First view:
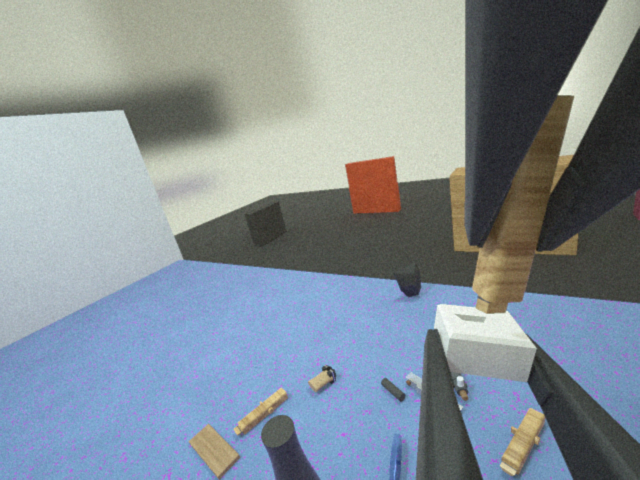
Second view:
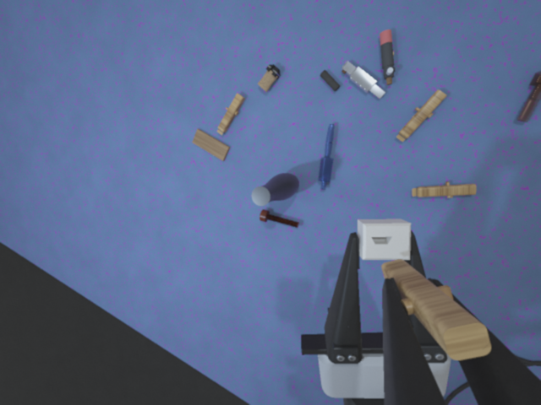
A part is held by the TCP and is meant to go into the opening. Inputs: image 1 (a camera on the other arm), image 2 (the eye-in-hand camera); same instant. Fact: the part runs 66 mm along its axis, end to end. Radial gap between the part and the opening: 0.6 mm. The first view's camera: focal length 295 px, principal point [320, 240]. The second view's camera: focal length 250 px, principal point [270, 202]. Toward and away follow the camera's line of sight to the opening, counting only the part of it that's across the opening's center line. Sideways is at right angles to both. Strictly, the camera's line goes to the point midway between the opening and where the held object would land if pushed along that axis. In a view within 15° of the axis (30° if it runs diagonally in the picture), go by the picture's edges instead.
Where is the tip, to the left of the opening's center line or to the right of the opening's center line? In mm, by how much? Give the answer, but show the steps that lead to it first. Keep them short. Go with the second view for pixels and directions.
Tip at [390, 266], opening at [381, 240]
Gap along the axis ≈ 10.8 mm
Pushed straight in, it lands at [383, 259]
Its miss has a component of 3.4 px to the right
Scale that way ≈ 1.69 px/mm
Offset = 3.4 / 1.69 = 2.0 mm
Final answer: Right, 2.0 mm

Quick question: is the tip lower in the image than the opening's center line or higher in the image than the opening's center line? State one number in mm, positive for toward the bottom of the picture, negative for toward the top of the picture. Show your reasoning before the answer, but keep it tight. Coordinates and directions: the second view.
Tip at [390, 266], opening at [381, 240]
Gap along the axis ≈ 10.8 mm
Pushed straight in, it lands at [383, 259]
Its miss has a component of 19.1 px toward the bottom of the picture
Scale that way ≈ 1.58 px/mm
Offset = 19.1 / 1.58 = 12.1 mm
Final answer: 12.1

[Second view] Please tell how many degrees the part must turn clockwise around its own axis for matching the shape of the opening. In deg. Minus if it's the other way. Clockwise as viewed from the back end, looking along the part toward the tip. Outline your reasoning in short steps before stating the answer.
Across its tip, its midline runs from [382, 268] to [398, 263]
Matched to the opening, that would run from [381, 265] to [398, 266]
So it's rolled about 16° anticlockwise
Final answer: 16
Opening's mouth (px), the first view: [471, 318]
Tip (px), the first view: [492, 311]
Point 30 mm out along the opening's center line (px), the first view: [485, 245]
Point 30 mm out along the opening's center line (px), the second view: [401, 256]
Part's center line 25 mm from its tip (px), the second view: [409, 285]
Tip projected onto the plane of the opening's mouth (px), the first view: [486, 337]
